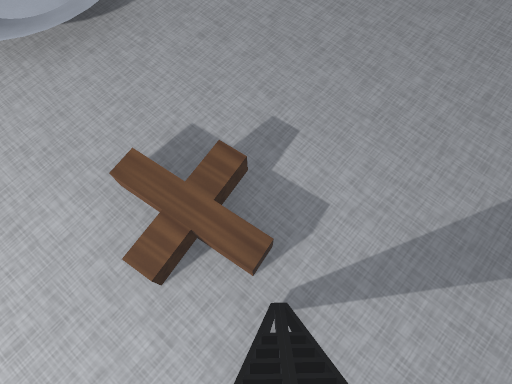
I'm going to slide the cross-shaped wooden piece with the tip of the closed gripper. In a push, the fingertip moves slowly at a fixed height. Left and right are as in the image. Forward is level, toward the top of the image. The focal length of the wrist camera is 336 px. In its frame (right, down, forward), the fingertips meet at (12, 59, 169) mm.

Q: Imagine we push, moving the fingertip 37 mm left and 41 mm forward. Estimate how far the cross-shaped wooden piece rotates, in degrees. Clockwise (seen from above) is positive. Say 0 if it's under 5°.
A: 0
